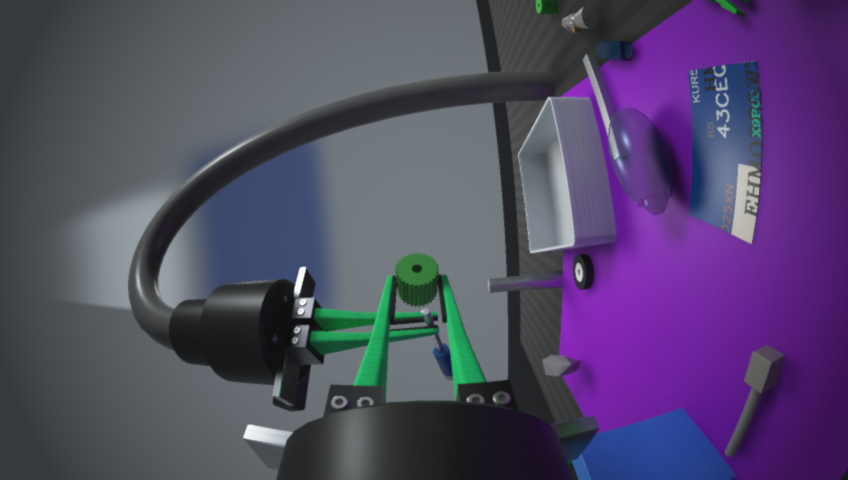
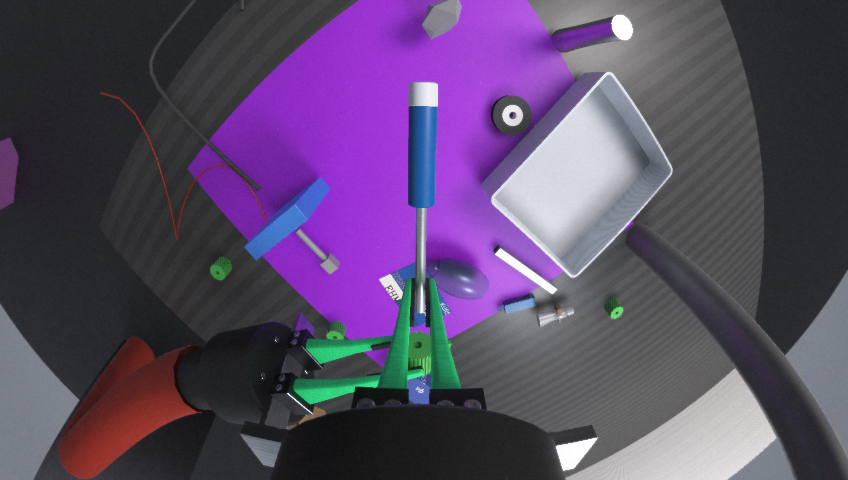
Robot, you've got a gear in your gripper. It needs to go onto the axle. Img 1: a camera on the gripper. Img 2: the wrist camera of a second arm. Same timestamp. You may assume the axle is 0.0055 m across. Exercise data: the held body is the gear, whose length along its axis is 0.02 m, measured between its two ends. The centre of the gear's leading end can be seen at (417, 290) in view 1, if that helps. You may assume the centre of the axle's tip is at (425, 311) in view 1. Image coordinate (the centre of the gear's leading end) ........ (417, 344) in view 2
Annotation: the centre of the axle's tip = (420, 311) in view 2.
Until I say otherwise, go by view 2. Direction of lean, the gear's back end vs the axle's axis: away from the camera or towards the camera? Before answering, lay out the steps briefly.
Leading end at (417, 344)
20 mm back along its center line: (417, 363)
If it were straight, that would be at (417, 367)
The difference has a component of 4.1 px away from the camera
At about 1.04 px/mm, that's 4.1 / 1.04 = 3.9 mm
Its back end leans asin(3.9 / 20) = 11° that way, so its leading end points towards the camera
Answer: Away

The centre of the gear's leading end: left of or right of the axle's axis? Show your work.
Leading end at (417, 344), axle at (420, 311)
Gap along the axis ≈ 25.9 mm
Pushed straight on, it lands at (417, 310)
Its miss has a component of 2.2 px left
Scale that way ≈ 1.75 px/mm
Offset = 2.2 / 1.75 = 1.3 mm
Answer: Left

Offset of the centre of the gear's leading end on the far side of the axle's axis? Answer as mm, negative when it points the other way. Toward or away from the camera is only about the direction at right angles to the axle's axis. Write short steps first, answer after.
View 2: leading end at (417, 344), axle at (420, 311)
View 1: leading end at (417, 290), axle at (425, 311)
Let g be the gap along the axis, d the offset away from view 2's camera, and s the offset to the right in view 2
s ≈ -1.2 mm
In view 2 it looks 21.1 mm out along the axis: 0.82 g - 0.57 d = 21.1
In view 1 it looks 0.0 mm across the axis (right is positive): 0.96 d + 0.28 s = 0.0
Solving: g = 26.0 mm, d = 0.4 mm
Answer: 0.4
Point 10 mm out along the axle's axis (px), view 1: (422, 303)
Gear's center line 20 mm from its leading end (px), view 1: (417, 268)
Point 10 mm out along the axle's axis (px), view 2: (419, 325)
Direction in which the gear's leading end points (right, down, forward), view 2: [0.01, -0.84, -0.55]
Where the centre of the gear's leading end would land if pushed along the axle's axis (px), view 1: (426, 313)
